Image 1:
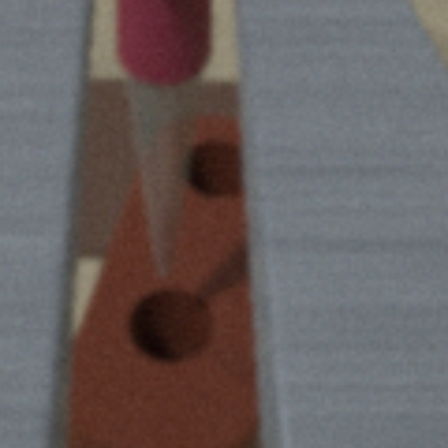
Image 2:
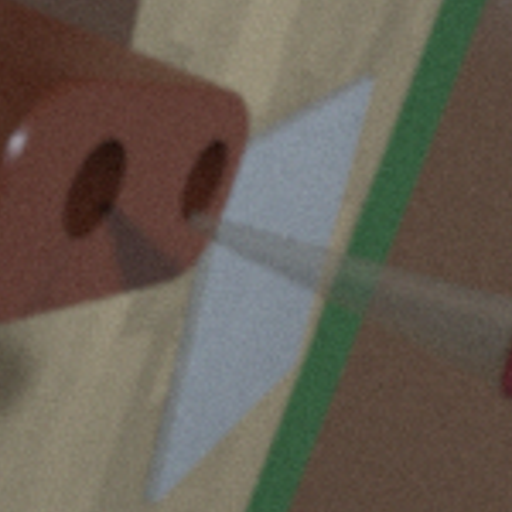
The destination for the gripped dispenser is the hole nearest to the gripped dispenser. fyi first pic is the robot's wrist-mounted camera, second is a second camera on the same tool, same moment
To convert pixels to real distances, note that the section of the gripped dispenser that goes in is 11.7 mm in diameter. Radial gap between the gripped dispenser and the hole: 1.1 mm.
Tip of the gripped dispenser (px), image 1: [164, 272]
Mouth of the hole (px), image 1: [170, 324]
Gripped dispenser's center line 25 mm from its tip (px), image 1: [164, 152]
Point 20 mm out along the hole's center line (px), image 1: [171, 234]
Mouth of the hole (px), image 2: [95, 189]
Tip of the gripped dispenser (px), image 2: [192, 220]
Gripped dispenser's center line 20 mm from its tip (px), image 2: [344, 279]
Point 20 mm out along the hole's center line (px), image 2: [251, 249]
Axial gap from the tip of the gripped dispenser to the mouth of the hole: 12 mm
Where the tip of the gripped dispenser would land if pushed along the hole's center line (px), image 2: [95, 182]
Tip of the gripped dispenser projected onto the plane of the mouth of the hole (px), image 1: [164, 326]
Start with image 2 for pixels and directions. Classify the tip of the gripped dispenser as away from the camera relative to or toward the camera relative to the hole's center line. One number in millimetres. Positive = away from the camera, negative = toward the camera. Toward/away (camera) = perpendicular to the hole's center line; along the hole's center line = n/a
-1
